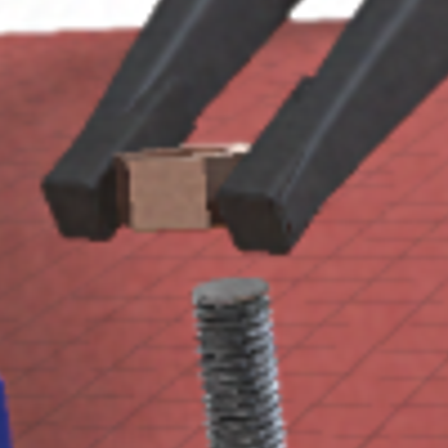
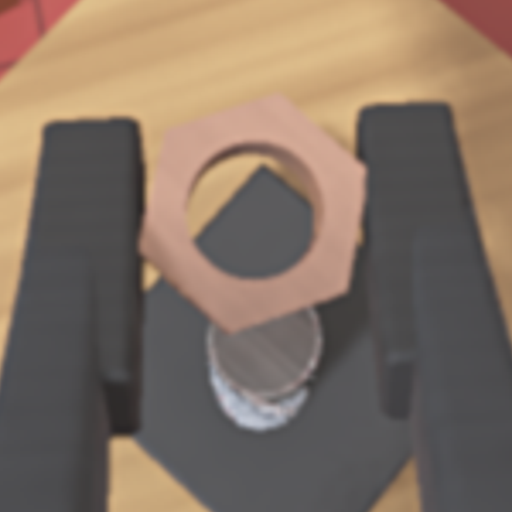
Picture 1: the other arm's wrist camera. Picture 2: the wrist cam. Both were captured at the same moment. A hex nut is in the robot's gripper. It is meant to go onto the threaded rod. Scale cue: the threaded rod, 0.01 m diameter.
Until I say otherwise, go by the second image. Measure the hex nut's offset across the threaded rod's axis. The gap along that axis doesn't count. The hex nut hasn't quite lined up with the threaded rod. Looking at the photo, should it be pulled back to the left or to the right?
It should be pulled back to the right.

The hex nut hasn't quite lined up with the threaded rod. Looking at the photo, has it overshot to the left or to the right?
It has overshot to the left.

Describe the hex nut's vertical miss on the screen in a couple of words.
Too far up

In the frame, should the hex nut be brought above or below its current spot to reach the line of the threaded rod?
Below

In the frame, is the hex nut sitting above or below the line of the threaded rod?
Above

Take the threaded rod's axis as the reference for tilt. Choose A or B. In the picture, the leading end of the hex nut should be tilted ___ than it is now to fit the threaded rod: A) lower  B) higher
A

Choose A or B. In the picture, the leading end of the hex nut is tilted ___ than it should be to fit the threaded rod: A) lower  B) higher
B
